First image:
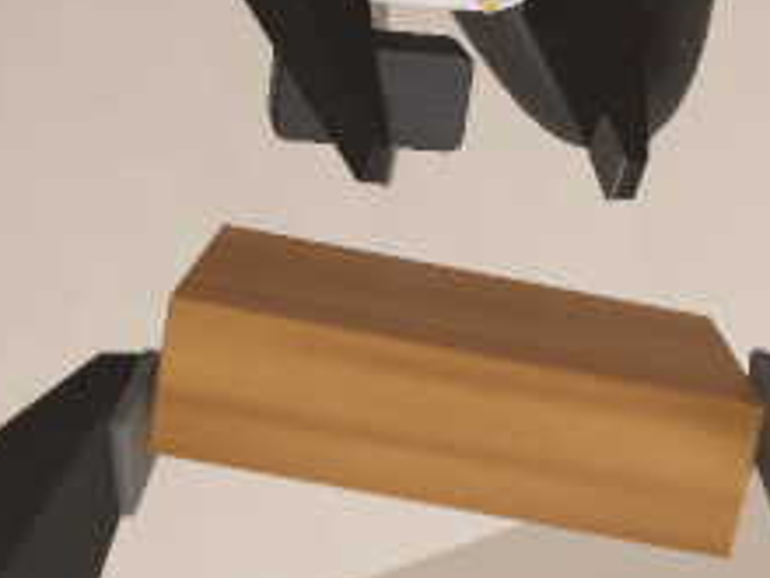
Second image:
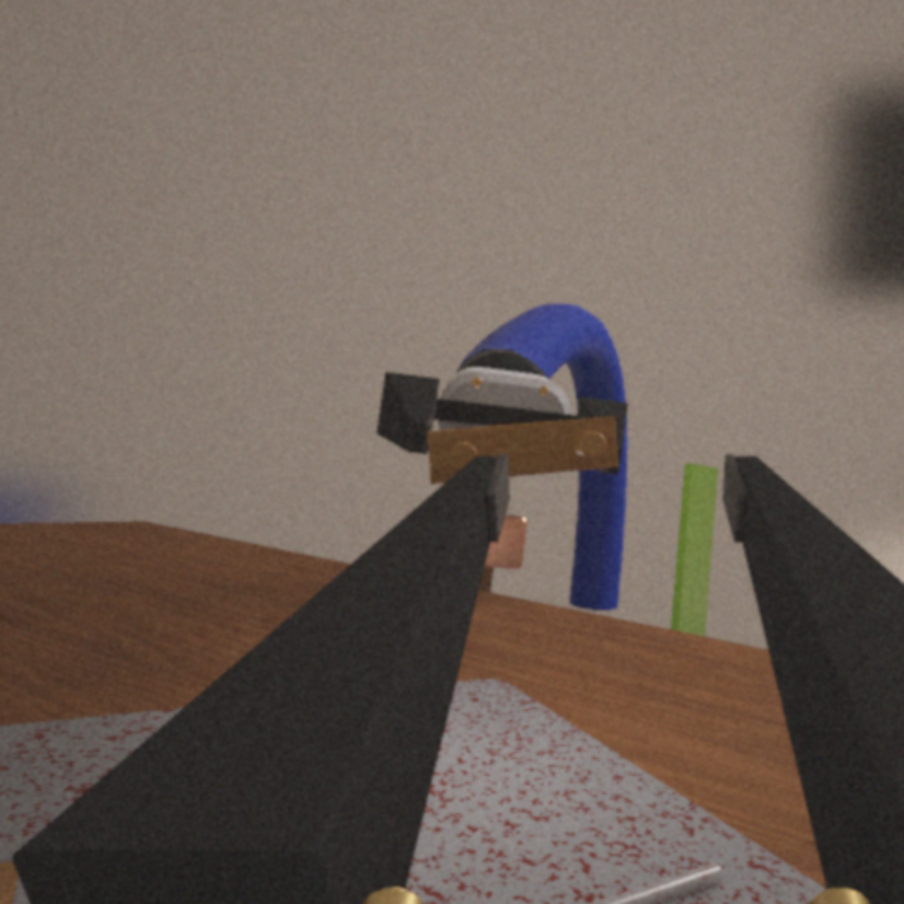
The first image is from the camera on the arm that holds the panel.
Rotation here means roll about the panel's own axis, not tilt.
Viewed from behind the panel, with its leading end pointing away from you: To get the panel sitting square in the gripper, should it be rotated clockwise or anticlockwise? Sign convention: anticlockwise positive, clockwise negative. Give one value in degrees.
11

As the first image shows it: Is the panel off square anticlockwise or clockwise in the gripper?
Clockwise
